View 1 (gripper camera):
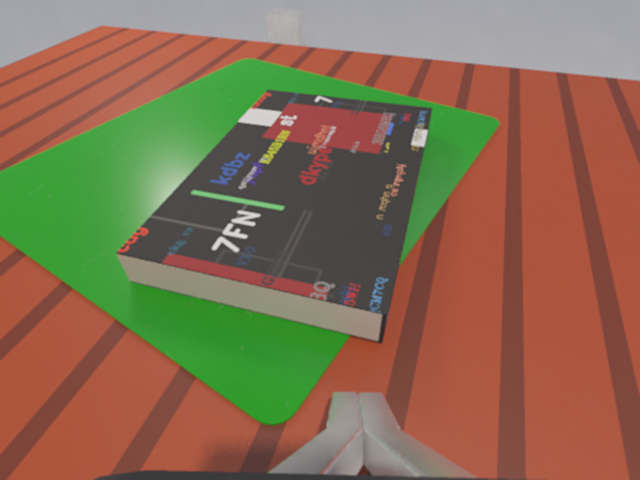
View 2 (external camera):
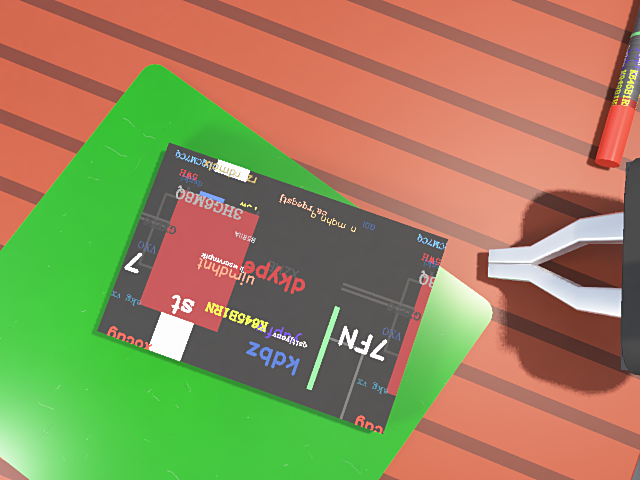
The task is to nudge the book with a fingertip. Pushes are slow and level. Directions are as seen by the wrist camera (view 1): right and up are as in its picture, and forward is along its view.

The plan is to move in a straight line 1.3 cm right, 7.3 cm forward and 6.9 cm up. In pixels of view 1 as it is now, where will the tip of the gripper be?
(368, 231)

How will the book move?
It slides, and turns counterclockwise by about 15° (seen from above).
